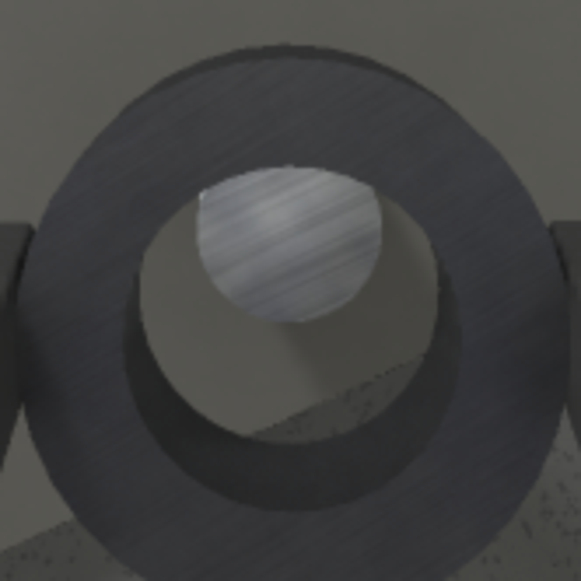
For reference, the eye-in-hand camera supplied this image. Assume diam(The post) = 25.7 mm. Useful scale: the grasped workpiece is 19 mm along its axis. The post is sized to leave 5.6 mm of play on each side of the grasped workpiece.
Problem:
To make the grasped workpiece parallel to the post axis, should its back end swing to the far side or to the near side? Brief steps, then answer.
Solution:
If it were straight, the grasped workpiece would be seen about 17° from end-on
It's seen about 15° from end-on
Its back end leans 17 - 15 = 2° to the near side, so its leading end points to the far side
=> Far side
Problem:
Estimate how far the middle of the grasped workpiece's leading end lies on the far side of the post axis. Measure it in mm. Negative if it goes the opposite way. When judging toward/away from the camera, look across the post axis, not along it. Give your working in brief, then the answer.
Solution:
Leading end at (288, 290), post at (289, 229)
Gap along the axis ≈ 19.8 mm
Pushed straight on, it lands at (283, 246)
Its miss has a component of 15.9 px to the far side
Scale that way ≈ 7.23 px/mm
Offset = 15.9 / 7.23 = 2.2 mm
=> 2.2
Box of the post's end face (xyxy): [196, 136, 381, 322]
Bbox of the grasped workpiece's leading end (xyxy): [46, 46, 533, 540]
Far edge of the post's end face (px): (301, 321)
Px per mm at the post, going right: 7.2
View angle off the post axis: 15°
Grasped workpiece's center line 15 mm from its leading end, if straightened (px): (293, 332)
